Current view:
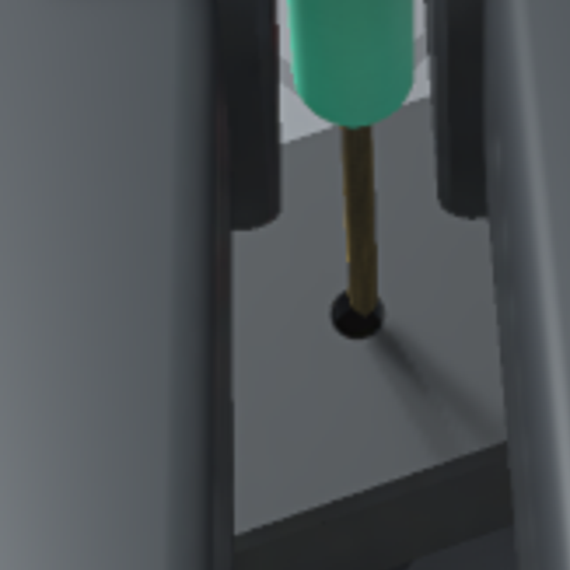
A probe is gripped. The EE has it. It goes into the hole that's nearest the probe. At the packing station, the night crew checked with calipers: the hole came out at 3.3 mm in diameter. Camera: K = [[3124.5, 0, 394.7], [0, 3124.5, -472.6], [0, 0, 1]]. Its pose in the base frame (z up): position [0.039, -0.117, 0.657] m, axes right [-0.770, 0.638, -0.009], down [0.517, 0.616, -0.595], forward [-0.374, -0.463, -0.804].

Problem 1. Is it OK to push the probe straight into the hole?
Yes. It's lined up and straight, so guide it straight in.
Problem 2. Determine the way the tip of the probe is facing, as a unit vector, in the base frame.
[0.00, 0.00, -1.00]
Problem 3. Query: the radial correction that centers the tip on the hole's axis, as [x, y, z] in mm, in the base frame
[0.2, -0.4, 0.0]
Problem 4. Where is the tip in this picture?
[364, 315]
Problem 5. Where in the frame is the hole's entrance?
[357, 313]
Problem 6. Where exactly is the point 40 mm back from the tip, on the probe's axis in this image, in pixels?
[351, 16]
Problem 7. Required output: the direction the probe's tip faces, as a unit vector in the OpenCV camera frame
[0.01, 0.59, 0.80]
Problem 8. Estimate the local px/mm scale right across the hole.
15.9
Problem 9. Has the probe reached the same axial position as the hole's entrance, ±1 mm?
Yes
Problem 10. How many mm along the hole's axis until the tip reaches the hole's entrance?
0.2 mm
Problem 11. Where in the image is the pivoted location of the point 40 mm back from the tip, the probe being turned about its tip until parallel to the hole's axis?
[351, 15]
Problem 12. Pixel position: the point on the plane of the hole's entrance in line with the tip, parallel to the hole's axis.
[364, 316]
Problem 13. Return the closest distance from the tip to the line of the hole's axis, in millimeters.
0.5 mm
